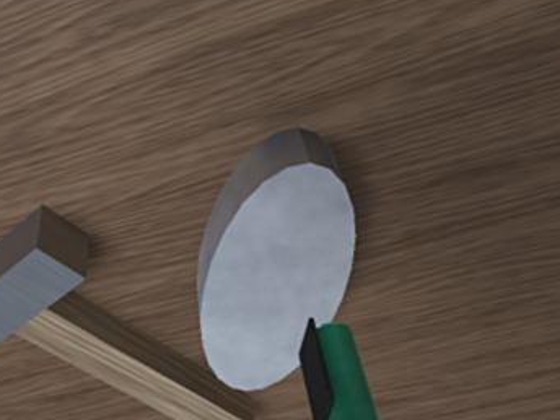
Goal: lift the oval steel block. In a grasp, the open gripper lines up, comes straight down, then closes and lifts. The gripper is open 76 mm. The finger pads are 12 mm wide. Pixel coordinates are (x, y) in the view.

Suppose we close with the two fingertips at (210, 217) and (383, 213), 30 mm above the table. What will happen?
The fingers miss it, and close on air.
